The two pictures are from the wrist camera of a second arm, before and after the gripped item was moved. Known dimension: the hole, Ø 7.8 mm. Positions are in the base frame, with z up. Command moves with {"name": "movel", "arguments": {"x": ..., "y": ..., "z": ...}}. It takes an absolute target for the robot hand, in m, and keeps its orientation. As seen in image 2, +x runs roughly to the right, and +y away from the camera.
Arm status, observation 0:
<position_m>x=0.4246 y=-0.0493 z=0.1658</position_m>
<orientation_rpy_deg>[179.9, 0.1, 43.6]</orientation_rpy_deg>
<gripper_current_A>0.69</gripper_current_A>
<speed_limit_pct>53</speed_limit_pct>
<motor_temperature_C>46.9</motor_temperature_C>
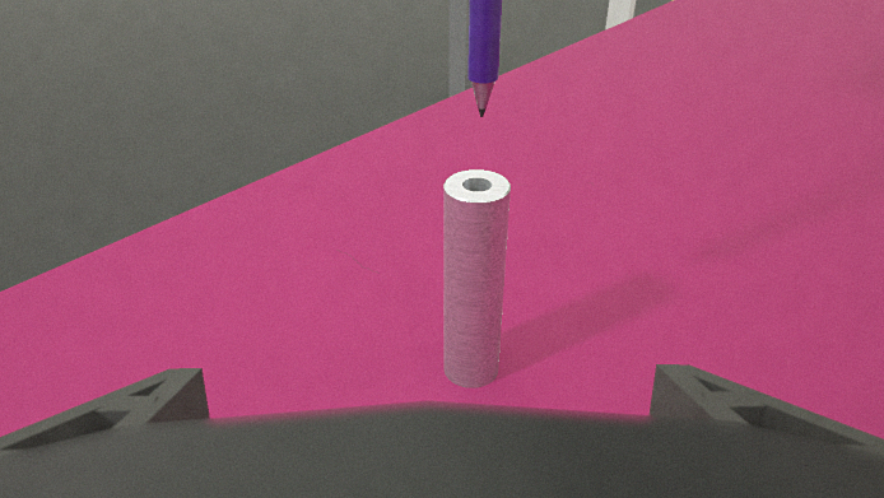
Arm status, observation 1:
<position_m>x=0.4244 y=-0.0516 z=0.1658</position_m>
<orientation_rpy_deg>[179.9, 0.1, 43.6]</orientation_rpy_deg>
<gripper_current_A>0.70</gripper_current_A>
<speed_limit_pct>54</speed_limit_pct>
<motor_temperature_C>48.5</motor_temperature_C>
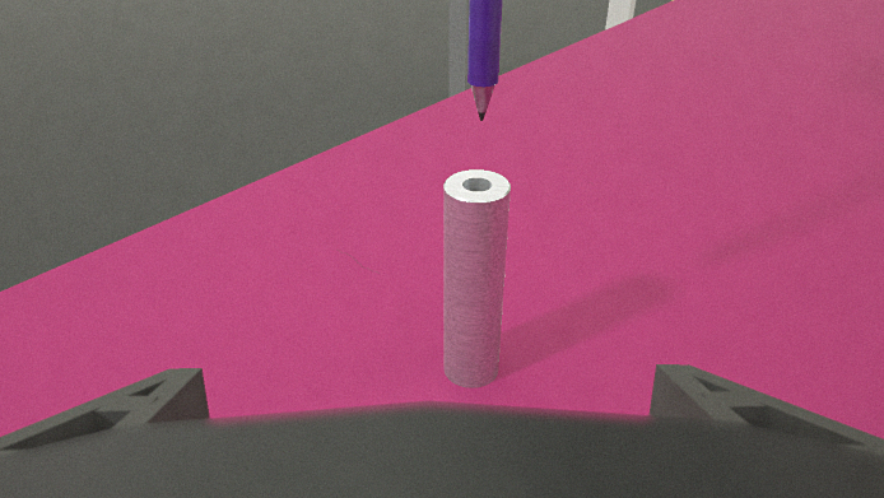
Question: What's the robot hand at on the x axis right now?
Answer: 0.4244 m
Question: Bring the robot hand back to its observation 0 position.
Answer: {"name": "movel", "arguments": {"x": 0.4246, "y": -0.0493, "z": 0.1658}}
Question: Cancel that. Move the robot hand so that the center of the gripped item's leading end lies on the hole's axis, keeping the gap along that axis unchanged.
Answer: {"name": "movel", "arguments": {"x": 0.4237, "y": -0.0536, "z": 0.1658}}
